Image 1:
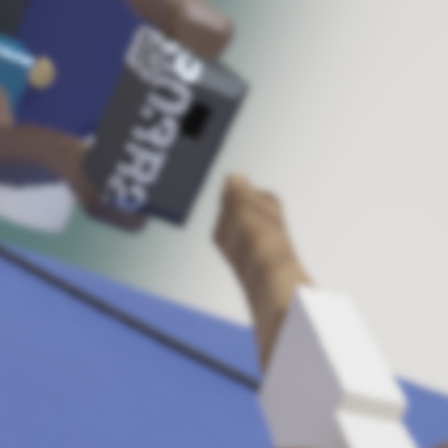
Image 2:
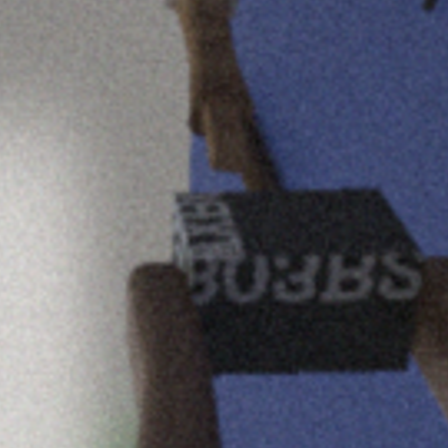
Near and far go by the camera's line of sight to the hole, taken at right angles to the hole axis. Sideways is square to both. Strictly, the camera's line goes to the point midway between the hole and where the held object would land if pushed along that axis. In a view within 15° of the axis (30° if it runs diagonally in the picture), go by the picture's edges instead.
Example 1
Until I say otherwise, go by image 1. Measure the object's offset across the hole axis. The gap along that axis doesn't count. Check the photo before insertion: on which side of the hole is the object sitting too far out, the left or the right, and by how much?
The left, 1 mm
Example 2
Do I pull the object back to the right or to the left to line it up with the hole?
right
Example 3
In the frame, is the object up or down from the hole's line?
It's down from the line in the frame.
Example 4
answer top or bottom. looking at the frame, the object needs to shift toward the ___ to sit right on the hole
top
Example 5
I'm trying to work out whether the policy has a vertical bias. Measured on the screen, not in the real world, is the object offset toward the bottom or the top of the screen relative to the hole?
Bottom
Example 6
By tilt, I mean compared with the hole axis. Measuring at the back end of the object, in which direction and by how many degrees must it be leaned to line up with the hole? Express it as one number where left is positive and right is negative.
-9°
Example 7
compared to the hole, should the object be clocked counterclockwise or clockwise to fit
clockwise
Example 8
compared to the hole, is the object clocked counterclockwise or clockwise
counterclockwise
